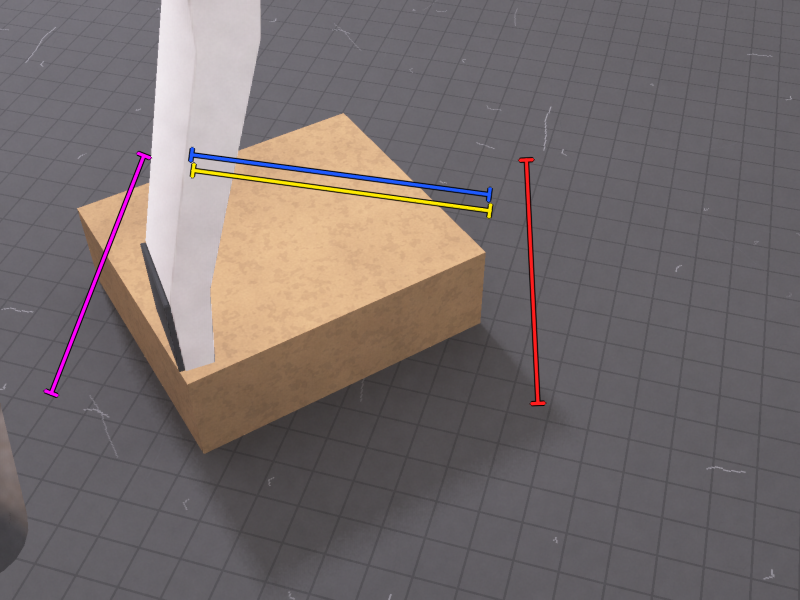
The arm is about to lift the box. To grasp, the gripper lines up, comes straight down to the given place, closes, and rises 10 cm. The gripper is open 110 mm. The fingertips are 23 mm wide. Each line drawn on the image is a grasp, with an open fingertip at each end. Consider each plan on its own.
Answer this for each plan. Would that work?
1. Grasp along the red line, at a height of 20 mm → No
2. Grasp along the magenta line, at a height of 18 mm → No
